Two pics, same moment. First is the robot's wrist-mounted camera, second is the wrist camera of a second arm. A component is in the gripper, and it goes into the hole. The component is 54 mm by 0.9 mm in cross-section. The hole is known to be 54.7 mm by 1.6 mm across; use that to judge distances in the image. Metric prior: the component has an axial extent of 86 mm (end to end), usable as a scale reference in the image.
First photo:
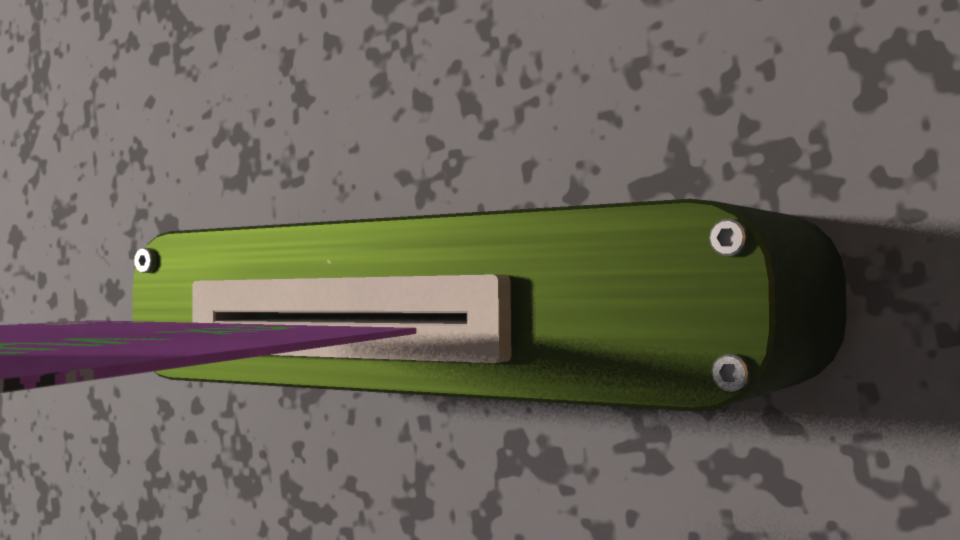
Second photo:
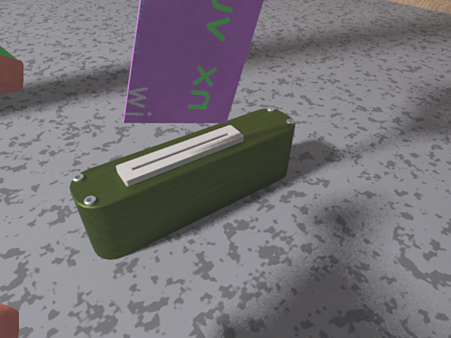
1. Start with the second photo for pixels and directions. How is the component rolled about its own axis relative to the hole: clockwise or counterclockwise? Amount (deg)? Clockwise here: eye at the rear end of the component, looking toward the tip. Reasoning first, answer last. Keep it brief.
Across its tip, its midline runs from (126, 122) to (223, 123)
Matched to the hole, that would run from (127, 123) to (223, 122)
So it's rolled about 1° clockwise
So: 1° clockwise
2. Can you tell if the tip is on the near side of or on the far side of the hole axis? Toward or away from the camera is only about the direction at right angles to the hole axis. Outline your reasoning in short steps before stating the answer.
The second photo: tip at (180, 123), hole at (184, 149)
The first photo: tip at (247, 326), hole at (328, 317)
Let g be the gap along the axis, d the offset away from the second photo's camera, and s the offset to the right in the second photo
s ≈ -0.9 mm
In the second photo it looks 12.5 mm out along the axis: 0.8 g + 0.59 d = 12.5
In the first photo it looks 0.8 mm across the axis (down is positive): -0.88 d + 0.48 s = 0.8
Solving: g = 16.7 mm, d = -1.4 mm
So: Near side
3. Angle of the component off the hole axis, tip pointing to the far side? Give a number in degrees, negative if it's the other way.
-8
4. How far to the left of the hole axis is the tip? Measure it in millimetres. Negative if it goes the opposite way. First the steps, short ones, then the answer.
Tip at (180, 123), hole at (184, 149)
Gap along the axis ≈ 16.6 mm
Pushed straight in, it lands at (182, 151)
Its miss has a component of 1.7 px left
Scale that way ≈ 2.01 px/mm
Offset = 1.7 / 2.01 = 0.8 mm
So: 0.8
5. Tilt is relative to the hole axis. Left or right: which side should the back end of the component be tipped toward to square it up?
Left
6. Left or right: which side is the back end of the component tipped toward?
Right
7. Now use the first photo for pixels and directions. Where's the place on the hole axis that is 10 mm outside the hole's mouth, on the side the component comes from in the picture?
(285, 319)
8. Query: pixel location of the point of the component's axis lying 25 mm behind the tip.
(151, 334)
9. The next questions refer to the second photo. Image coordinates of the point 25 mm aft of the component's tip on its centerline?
(192, 70)
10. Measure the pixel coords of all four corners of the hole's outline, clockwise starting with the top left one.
(133, 167), (226, 132), (228, 134), (134, 169)
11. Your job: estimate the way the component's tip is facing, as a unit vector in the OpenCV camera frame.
[-0.27, 0.84, 0.47]
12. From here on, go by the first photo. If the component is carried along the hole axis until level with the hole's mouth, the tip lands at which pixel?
(322, 322)
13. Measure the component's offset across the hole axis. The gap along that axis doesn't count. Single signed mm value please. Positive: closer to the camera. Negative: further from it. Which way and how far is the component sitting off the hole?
-1.4
